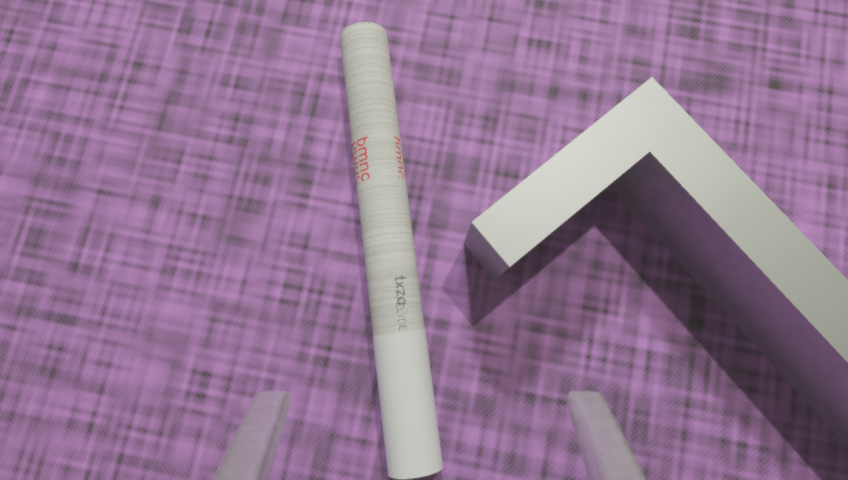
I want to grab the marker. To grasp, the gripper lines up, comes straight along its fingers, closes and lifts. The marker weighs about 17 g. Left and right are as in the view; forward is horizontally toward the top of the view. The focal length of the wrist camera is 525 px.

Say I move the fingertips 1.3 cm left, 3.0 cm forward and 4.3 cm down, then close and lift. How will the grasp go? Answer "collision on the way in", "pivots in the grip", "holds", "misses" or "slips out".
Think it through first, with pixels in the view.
Open fingertips: (288, 271) and (478, 271)
Their height above the table: 2.2 cm
Way in: clear.
Between the pads: nothing. They close 0.6 cm short of it.
Answer: misses
